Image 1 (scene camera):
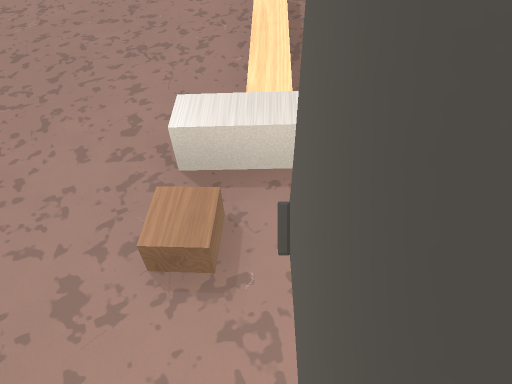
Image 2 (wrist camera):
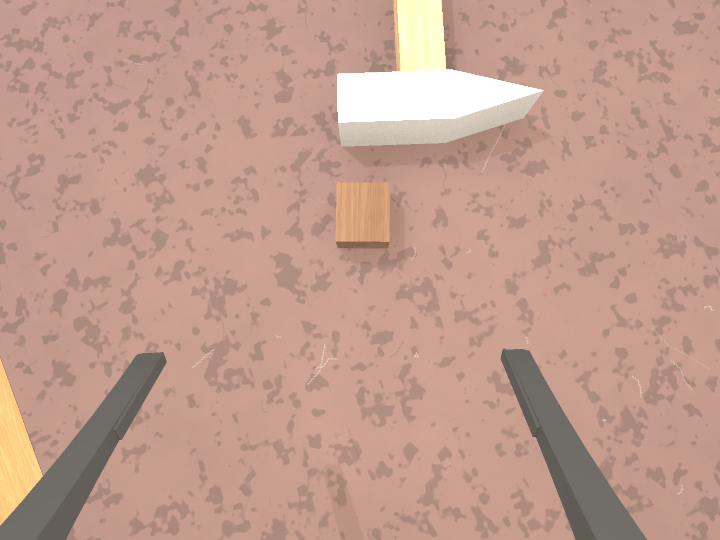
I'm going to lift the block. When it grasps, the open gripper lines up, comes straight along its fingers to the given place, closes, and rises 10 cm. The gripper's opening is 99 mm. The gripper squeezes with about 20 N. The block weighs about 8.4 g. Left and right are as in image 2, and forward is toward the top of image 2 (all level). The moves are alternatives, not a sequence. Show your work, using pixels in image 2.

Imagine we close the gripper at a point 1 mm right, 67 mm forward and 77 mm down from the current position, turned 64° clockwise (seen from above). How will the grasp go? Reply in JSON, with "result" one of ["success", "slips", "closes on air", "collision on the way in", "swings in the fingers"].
Open fingertips: (306, 130) and (394, 297)
Their height above the table: 15 mm
Way in: clear.
The fingers overlap it by 4 mm from their tips.
They meet a corner or a slope.
That's too steep for friction to hold.
Answer: {"result": "slips"}

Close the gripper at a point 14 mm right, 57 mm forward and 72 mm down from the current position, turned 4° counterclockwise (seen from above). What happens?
Open fingertips: (273, 235) and (473, 220)
Their height above the table: 21 mm
Way in: clear.
Between the pads: nothing. They close 3 mm short of it.
Answer: The fingers miss it, and close on air.

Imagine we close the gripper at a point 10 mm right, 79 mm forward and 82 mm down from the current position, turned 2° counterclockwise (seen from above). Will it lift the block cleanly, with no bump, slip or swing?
Open fingertips: (271, 196) and (459, 187)
Their height above the table: 10 mm
Way in: clear.
The fingers overlap it by 10 mm from their tips.
Width at the pads: 27 mm
Once gripped, the pads press on it head-on.
Weight: about 8.4 g
Center of mass: (363, 216)
The pads can hold that.
Answer: Yes.
